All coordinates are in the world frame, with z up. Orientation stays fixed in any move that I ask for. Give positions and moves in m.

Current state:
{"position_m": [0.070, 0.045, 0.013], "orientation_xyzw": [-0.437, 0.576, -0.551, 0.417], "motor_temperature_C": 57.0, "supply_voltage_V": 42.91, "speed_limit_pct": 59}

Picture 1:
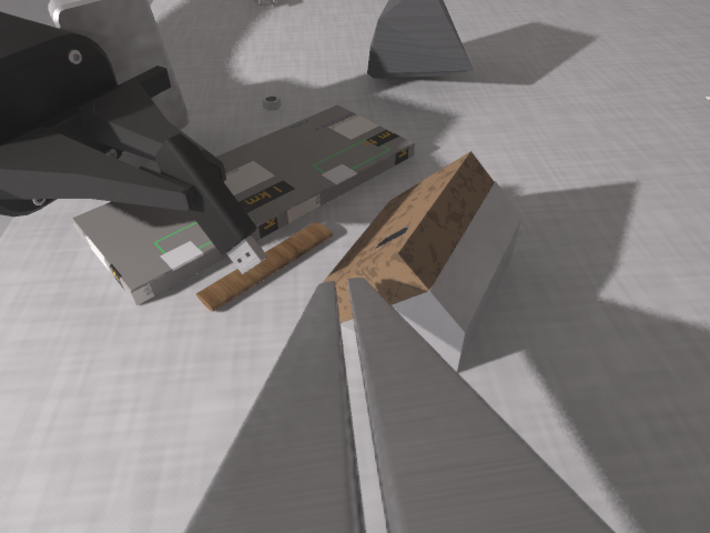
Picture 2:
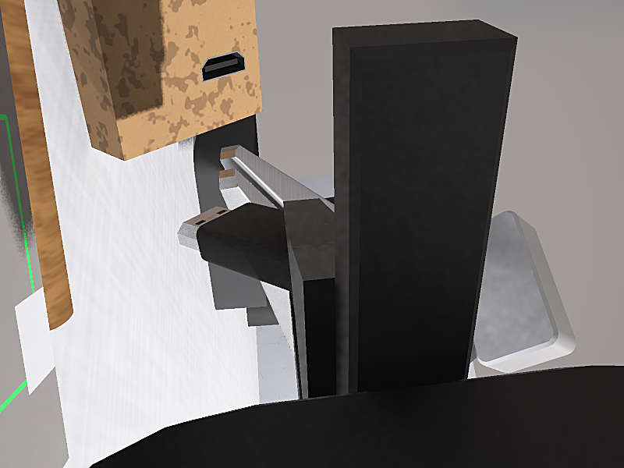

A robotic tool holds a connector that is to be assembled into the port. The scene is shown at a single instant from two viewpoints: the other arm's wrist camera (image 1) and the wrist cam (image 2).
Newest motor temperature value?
57.0 C
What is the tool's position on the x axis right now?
0.070 m
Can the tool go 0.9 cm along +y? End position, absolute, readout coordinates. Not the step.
[0.070, 0.054, 0.013]
